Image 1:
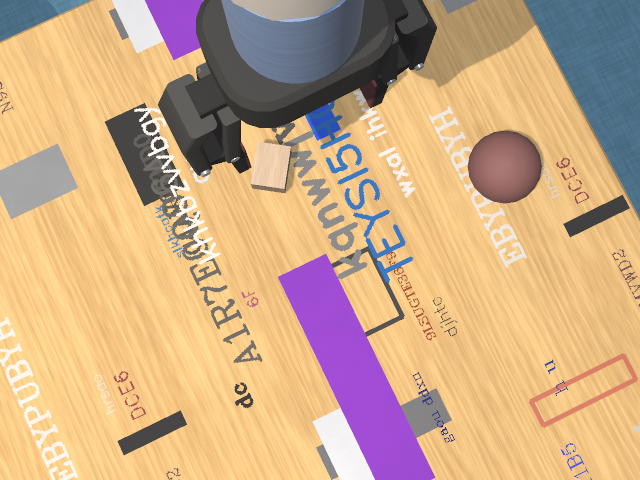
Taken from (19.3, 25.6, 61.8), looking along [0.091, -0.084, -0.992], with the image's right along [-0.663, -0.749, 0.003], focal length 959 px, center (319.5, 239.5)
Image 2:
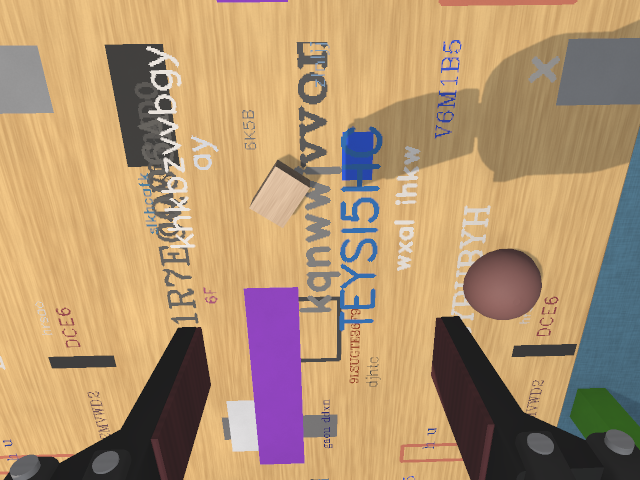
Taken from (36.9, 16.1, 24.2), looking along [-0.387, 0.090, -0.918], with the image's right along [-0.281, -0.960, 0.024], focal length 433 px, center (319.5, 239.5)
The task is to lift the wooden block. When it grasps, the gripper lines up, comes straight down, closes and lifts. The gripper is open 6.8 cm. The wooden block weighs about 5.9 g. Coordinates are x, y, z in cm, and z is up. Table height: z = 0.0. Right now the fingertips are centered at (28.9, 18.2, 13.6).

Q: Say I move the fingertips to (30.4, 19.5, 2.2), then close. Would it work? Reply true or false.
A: false

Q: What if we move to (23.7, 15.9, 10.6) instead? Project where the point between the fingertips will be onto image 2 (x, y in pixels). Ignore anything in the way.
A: (407, 392)

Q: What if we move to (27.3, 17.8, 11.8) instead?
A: (342, 354)

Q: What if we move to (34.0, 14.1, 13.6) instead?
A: (421, 149)
